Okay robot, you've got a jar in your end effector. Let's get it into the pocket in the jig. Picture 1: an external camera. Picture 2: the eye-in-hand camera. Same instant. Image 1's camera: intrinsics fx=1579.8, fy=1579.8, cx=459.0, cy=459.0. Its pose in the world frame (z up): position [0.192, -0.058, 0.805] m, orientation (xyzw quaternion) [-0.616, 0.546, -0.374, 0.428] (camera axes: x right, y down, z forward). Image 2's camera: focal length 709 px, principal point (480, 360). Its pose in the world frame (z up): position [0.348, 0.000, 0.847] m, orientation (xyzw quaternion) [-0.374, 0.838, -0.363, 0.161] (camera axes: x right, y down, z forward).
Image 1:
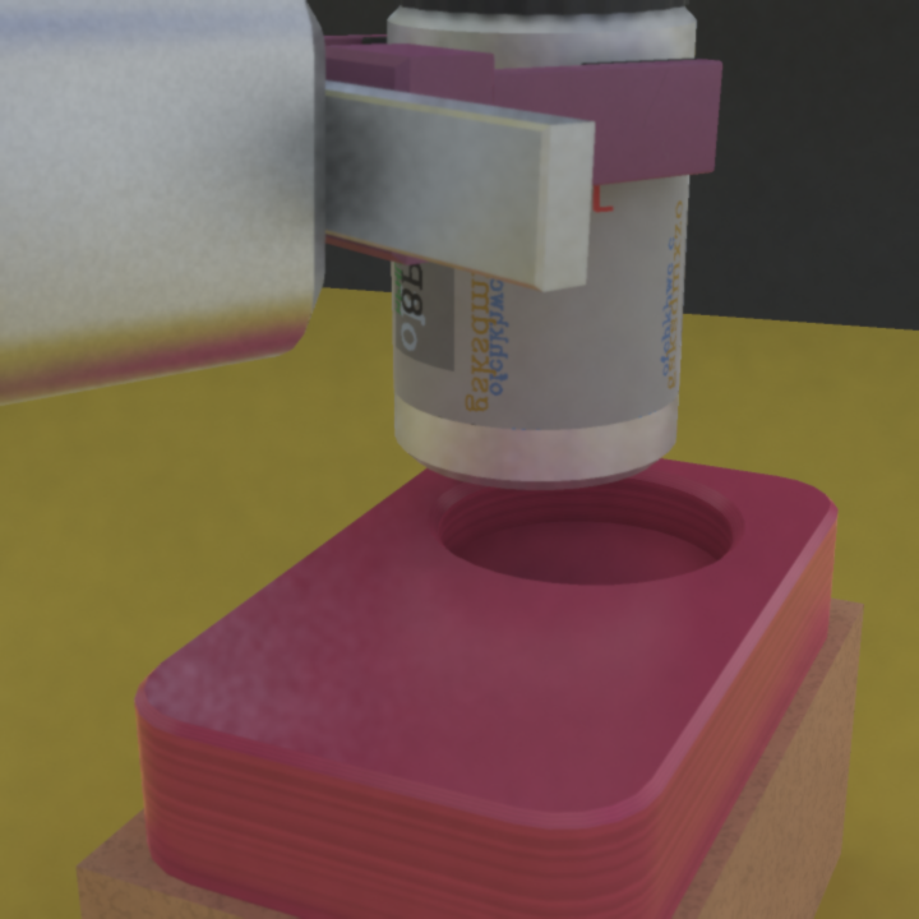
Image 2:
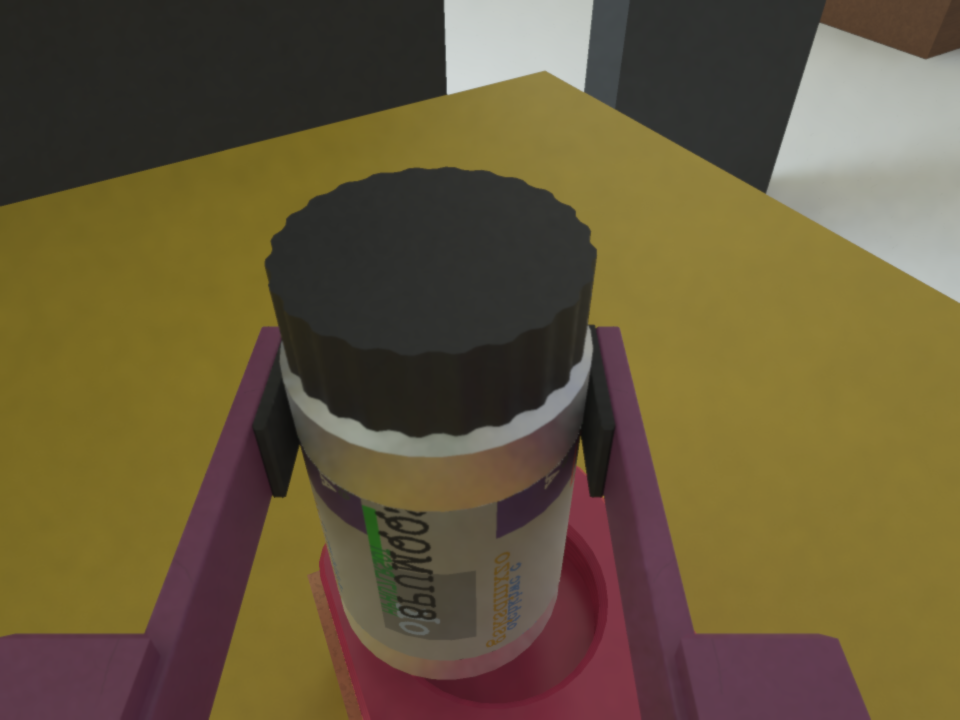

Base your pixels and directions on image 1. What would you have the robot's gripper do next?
Move the jar 7 mm right and 4 mm to the near side. Then push it straight in.
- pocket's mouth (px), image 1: (585, 517)
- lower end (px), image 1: (535, 444)
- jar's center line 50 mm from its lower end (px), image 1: (540, 85)
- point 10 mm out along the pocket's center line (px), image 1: (586, 451)
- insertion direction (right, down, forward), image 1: [0.01, 0.94, 0.35]
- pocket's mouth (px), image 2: (493, 590)
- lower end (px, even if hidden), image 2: (450, 575)
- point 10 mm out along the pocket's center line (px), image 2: (494, 563)
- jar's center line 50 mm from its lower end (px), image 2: (439, 383)
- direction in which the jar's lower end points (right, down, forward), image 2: [0.00, 0.73, 0.68]
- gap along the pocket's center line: 9 mm
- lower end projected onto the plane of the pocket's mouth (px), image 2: (451, 601)
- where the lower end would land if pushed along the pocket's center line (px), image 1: (534, 505)
